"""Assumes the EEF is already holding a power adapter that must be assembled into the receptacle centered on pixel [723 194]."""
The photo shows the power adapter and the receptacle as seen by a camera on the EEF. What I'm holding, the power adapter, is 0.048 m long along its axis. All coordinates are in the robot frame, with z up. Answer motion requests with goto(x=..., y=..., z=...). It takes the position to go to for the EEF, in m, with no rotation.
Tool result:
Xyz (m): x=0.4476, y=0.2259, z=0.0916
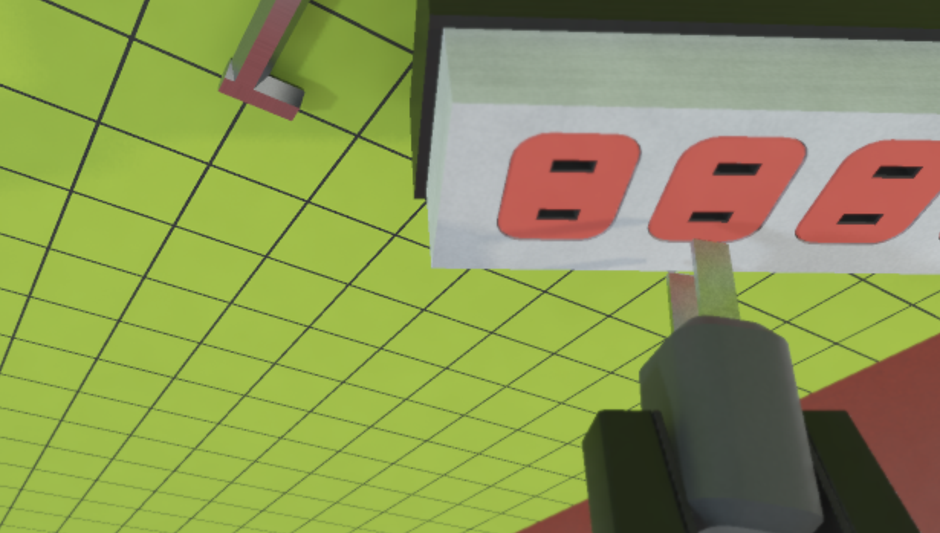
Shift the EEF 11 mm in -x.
goto(x=0.4366, y=0.2259, z=0.0916)
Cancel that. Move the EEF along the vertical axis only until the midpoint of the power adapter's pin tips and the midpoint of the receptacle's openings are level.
goto(x=0.4476, y=0.2259, z=0.0862)
